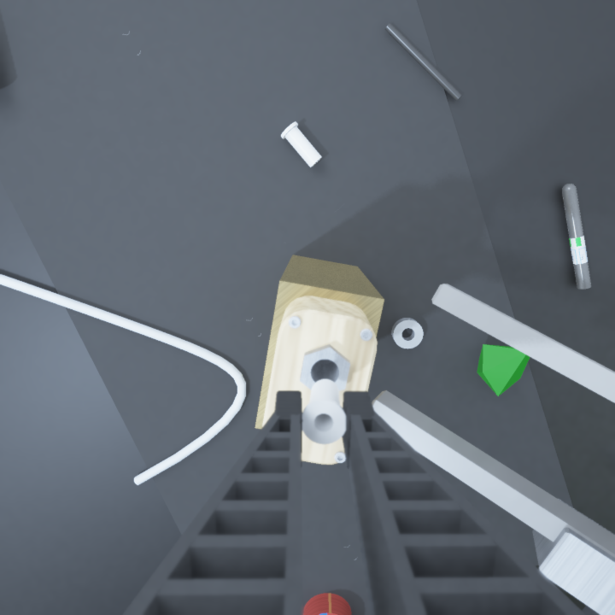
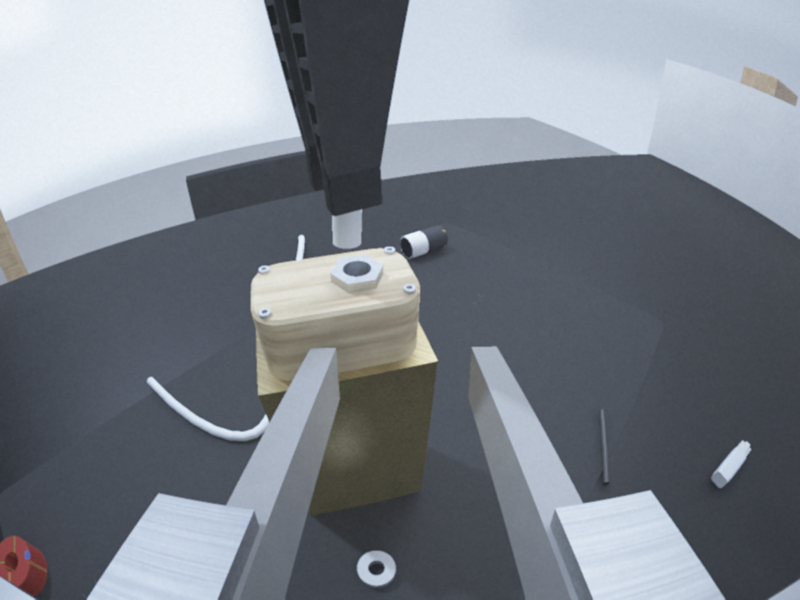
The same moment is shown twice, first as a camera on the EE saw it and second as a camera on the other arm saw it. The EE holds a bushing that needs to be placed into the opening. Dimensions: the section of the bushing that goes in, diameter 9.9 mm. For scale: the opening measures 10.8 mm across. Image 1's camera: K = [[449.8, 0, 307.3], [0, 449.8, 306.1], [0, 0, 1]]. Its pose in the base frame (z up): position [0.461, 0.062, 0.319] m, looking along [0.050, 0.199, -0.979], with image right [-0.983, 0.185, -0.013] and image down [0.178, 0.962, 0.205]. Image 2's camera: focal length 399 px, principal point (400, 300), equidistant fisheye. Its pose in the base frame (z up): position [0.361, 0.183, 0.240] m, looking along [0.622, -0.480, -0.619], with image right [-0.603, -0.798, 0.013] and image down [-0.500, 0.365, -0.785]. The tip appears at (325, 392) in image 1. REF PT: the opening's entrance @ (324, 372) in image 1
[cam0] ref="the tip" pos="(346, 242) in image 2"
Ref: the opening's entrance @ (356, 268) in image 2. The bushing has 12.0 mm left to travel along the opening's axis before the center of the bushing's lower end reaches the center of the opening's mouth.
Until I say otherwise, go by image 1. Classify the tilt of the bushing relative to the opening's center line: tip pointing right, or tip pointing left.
Right

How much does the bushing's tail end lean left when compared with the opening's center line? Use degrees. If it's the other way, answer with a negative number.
2

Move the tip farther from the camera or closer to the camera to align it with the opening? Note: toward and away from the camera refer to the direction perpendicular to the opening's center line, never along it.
Closer

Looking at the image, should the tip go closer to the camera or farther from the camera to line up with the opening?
Closer

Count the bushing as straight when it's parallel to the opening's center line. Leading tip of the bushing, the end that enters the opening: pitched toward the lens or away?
Away

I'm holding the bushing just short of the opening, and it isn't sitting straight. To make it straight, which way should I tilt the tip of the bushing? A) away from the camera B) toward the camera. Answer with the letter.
B
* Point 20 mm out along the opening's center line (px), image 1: (326, 393)
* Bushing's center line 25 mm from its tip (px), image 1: (323, 419)
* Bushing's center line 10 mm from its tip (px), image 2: (347, 216)
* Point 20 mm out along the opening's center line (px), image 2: (354, 220)
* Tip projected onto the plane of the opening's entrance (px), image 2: (348, 270)
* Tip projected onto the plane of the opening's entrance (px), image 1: (324, 380)
